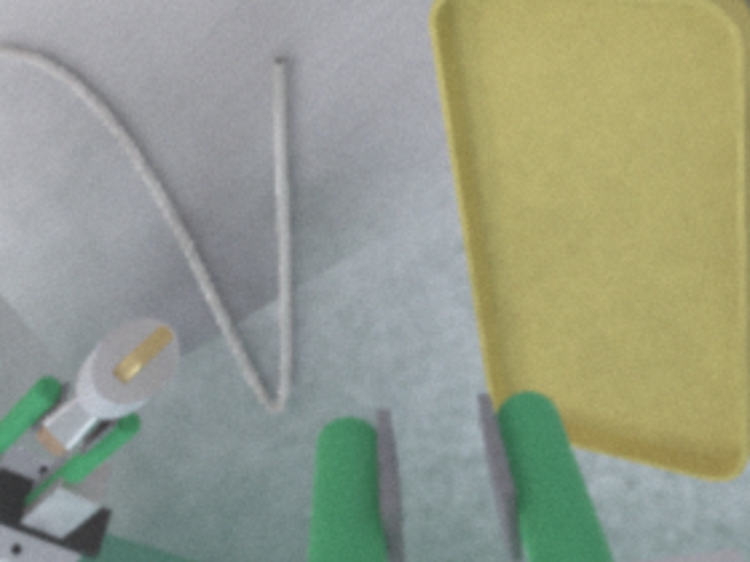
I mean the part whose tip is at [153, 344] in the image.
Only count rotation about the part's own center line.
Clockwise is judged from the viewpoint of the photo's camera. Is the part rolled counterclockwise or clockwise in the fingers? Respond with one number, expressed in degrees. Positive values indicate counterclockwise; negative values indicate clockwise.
-25
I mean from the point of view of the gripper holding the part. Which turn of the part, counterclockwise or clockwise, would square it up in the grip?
clockwise
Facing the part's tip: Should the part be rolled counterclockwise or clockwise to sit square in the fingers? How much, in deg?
counterclockwise, 25°
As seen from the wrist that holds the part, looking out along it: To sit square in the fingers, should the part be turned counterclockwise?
no
